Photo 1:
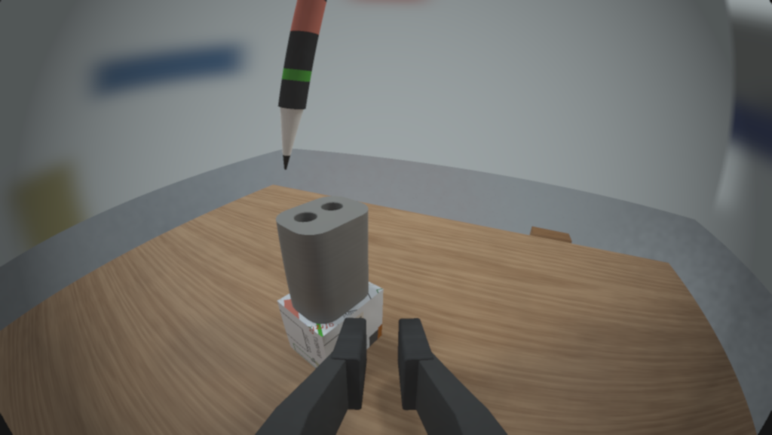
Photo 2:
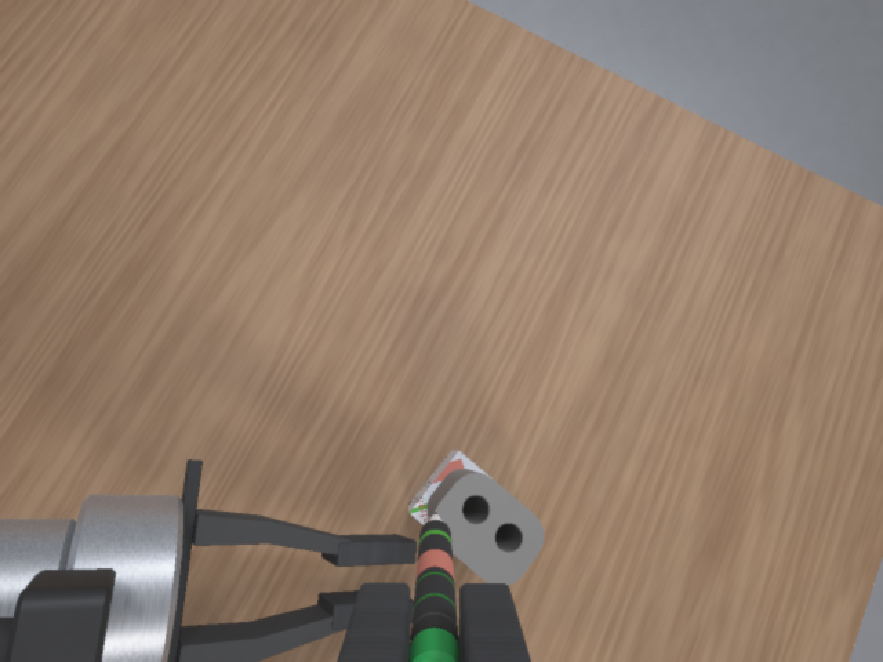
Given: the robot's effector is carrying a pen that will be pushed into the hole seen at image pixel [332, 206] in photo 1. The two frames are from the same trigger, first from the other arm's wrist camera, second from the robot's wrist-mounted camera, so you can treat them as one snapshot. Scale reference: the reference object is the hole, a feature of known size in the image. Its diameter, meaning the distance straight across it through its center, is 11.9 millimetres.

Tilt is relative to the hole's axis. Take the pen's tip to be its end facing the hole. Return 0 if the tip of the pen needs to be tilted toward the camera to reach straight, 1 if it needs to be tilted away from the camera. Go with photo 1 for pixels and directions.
0
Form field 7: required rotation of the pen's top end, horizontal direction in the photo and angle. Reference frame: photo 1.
Left, 9°
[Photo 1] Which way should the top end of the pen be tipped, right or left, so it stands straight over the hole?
It should be tipped left.
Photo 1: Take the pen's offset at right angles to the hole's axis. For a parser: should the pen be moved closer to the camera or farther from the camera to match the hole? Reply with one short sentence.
It should be moved farther from the camera.
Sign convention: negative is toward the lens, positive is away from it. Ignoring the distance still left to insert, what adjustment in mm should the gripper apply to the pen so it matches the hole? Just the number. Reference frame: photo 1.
29.5
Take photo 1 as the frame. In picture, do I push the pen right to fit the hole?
Yes
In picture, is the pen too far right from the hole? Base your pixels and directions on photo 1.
No
